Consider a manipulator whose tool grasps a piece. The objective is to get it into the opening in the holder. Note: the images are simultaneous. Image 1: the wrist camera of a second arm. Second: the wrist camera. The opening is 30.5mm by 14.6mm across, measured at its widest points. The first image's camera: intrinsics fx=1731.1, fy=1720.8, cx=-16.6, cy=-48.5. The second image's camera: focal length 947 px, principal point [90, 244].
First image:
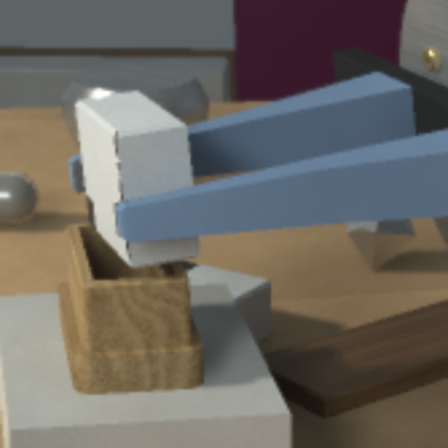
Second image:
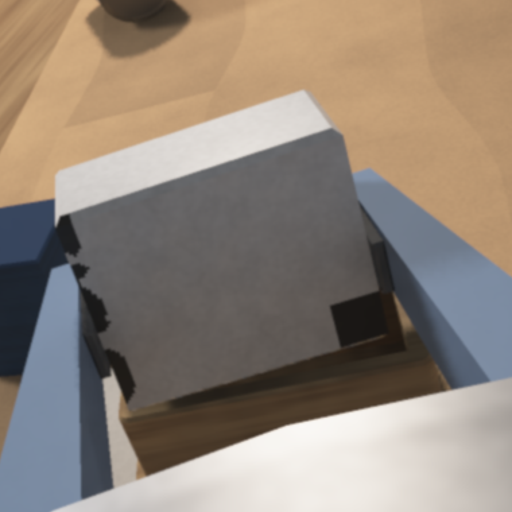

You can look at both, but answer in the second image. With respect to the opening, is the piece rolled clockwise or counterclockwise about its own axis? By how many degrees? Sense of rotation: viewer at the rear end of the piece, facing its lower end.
9 degrees counterclockwise
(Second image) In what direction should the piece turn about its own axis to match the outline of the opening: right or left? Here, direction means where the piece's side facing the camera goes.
Left
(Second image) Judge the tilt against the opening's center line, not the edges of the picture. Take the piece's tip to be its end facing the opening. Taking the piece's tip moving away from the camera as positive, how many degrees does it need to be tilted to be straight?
4°
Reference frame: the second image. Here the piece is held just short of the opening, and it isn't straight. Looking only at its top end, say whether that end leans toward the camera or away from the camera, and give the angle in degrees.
Away from the camera, 4°
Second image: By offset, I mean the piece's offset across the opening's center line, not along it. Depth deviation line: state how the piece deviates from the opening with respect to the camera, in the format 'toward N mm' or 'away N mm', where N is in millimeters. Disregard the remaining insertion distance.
toward 3.0 mm
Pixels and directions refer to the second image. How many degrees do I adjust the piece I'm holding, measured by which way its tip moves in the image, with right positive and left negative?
2°
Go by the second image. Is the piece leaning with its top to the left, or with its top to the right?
Top to the right
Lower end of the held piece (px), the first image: [143, 241]
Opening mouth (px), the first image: [124, 250]
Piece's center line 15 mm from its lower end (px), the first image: [134, 163]
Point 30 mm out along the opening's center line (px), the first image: [118, 92]
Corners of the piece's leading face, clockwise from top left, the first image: [94, 226], [151, 216], [195, 257], [134, 269]
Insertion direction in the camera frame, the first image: [0.05, 0.99, 0.16]
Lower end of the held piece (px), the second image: [247, 345]
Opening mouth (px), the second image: [263, 336]
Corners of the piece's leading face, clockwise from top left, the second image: [129, 351], [351, 284], [381, 337], [137, 409]
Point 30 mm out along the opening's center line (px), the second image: [187, 114]
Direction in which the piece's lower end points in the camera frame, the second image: [0.32, 0.83, 0.45]
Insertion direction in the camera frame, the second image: [0.35, 0.79, 0.51]
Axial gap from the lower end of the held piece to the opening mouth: 1.9 mm
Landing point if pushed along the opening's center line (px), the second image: [252, 357]
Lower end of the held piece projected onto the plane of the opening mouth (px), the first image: [143, 251]
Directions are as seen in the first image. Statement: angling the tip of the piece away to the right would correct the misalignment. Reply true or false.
false
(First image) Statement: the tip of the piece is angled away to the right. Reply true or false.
true
